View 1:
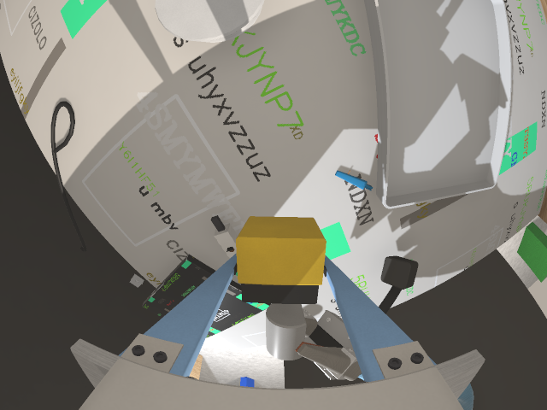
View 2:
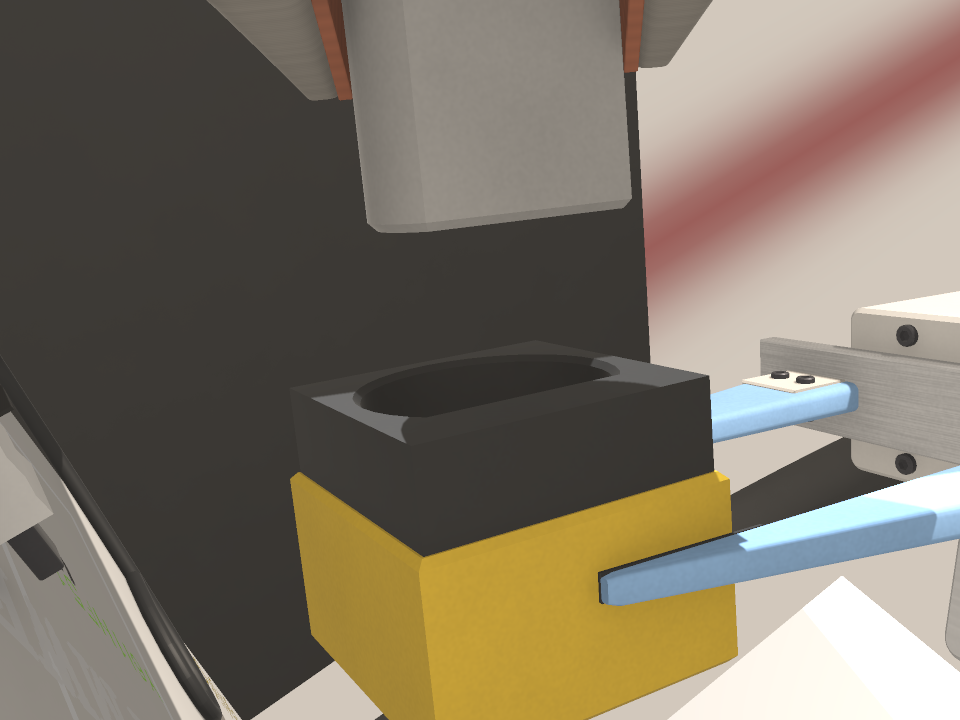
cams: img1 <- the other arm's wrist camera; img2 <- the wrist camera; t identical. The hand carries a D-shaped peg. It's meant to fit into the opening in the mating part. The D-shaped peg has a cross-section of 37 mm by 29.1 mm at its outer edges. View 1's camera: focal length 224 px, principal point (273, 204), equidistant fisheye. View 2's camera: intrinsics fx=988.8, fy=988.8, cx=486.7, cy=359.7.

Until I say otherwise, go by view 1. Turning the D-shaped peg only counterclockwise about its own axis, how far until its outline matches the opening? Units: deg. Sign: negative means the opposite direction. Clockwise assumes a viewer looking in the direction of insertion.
5
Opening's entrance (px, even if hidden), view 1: (280, 284)
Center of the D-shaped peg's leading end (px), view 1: (289, 311)
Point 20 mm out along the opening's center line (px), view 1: (279, 306)
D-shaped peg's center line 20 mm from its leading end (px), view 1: (288, 330)
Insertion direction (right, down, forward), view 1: [0.01, -0.98, -0.19]
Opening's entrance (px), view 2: (486, 382)
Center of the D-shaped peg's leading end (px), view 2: (499, 218)
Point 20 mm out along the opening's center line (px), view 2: (473, 251)
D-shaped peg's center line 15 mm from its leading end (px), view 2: (490, 109)
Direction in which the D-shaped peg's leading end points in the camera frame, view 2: [0.09, 0.98, 0.19]
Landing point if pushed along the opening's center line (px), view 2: (515, 389)
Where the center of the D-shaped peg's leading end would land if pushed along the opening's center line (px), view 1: (291, 285)
